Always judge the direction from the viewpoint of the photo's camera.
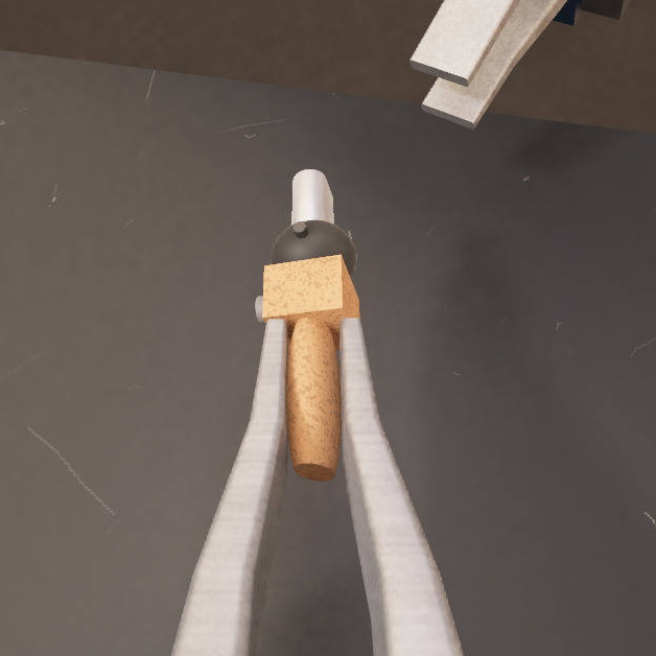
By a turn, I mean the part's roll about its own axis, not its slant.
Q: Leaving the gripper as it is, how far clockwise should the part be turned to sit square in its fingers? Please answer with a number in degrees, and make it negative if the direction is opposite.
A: +14
